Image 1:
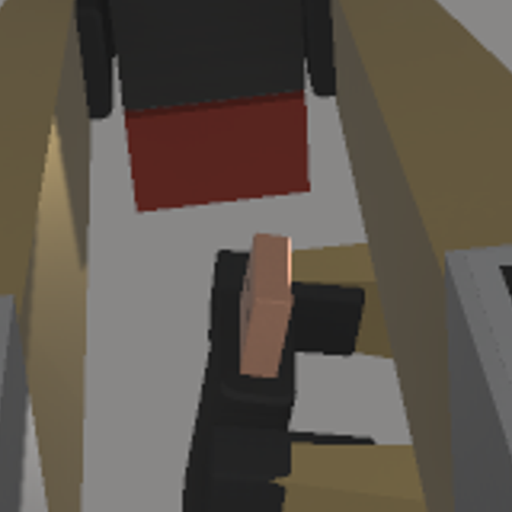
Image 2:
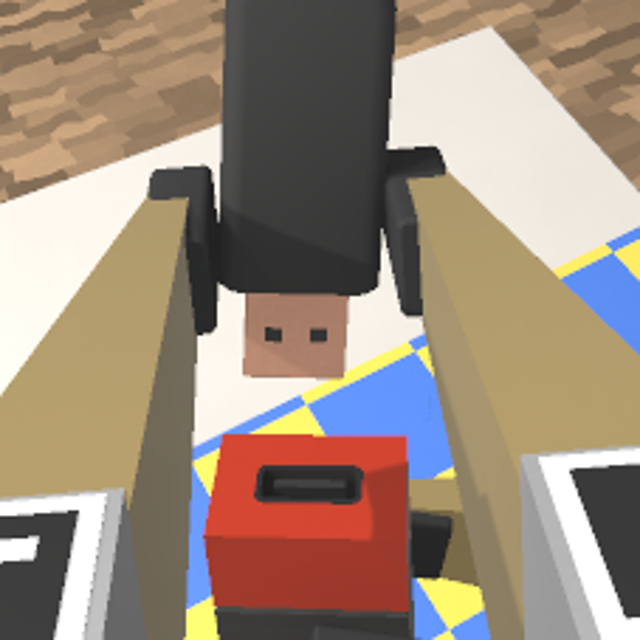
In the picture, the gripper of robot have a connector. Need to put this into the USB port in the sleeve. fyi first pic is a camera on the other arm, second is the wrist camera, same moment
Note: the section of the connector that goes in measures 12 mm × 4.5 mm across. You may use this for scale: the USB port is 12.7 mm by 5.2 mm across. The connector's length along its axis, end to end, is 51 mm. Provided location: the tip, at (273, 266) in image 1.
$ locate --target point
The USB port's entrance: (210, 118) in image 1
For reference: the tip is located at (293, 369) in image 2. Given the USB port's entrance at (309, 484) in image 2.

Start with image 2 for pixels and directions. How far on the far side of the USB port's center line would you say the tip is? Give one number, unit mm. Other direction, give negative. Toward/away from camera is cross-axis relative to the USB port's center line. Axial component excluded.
-5.8
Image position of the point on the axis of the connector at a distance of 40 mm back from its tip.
(308, 46)
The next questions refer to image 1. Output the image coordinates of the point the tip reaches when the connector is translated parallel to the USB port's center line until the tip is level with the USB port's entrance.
(263, 113)
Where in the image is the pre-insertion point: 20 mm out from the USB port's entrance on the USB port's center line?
(222, 243)
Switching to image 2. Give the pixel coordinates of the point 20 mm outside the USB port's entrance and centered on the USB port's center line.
(298, 367)
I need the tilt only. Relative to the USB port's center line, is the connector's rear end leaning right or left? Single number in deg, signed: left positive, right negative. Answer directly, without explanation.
-7.1
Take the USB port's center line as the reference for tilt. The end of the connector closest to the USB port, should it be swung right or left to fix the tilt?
It should be swung right.
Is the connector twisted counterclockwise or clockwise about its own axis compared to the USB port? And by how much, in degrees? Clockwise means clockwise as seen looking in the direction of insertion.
Counterclockwise, 7.3°
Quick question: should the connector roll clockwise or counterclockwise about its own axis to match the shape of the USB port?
Clockwise
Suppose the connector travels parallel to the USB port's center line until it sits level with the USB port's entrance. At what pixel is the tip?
(306, 518)
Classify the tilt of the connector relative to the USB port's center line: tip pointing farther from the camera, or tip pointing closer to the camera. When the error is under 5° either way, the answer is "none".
Closer
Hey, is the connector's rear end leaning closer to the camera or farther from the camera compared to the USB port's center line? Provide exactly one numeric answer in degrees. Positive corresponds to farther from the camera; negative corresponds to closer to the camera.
+11.9
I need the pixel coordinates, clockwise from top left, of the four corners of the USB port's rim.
(263, 468), (357, 470), (355, 499), (259, 498)
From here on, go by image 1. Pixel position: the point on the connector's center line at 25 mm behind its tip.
(241, 417)
